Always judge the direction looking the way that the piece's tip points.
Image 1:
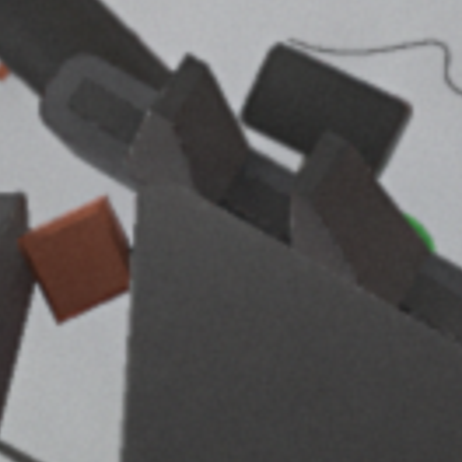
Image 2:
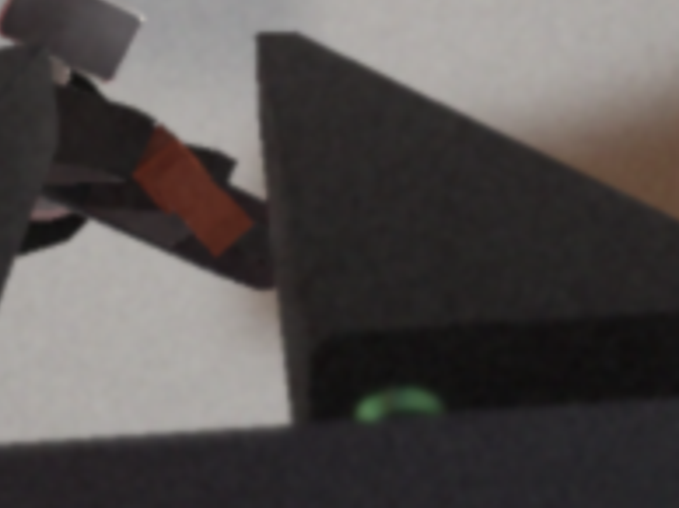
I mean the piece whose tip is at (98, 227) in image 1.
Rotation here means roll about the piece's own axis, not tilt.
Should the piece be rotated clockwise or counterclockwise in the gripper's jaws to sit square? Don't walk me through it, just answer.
Clockwise
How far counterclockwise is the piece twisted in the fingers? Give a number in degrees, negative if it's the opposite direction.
22
